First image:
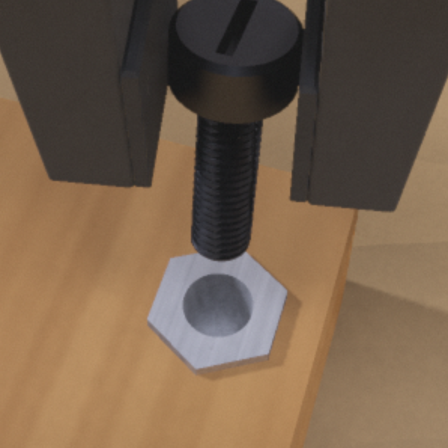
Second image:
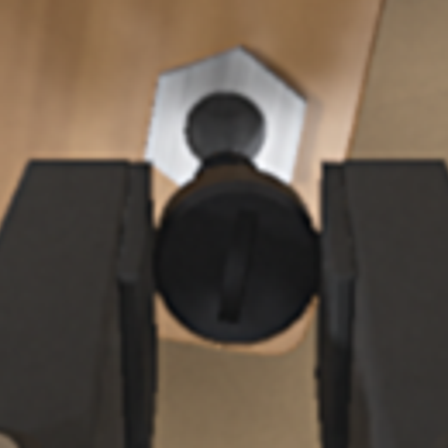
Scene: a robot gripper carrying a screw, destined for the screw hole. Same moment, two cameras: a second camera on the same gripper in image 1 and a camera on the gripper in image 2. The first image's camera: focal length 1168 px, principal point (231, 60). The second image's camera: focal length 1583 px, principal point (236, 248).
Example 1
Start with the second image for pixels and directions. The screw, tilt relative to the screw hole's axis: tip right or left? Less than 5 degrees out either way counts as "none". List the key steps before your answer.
Tip at (227, 183)
20 mm back along its center line: (234, 241)
If it were straight, that would be at (229, 285)
The difference has a component of 6.4 px right
At about 14.25 px/mm, that's 6.4 / 14.25 = 0.4 mm
Its tail end leans asin(0.4 / 20) = 1° that way, so its tip points left
Final answer: none

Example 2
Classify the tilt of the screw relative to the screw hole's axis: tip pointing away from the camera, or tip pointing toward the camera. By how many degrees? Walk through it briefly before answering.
Tip at (227, 183)
20 mm back along its center line: (234, 241)
If it were straight, that would be at (229, 285)
The difference has a component of 41.9 px toward the camera
At about 13.03 px/mm, that's 41.9 / 13.03 = 3.2 mm
Its tail end leans asin(3.2 / 20) = 9° that way, so its tip points away from the camera
Final answer: away, 9 degrees
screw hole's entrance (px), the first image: (218, 304)
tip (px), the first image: (220, 239)
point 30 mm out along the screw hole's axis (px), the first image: (222, 136)
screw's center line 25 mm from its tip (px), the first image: (235, 43)
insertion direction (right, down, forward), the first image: [-0.02, 0.65, 0.76]
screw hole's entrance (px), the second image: (225, 131)
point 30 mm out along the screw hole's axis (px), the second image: (227, 266)
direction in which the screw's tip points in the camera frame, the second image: [-0.03, -0.24, 0.97]
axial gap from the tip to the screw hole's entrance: 13.2 mm
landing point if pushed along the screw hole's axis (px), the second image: (226, 131)
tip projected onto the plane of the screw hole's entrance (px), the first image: (218, 305)
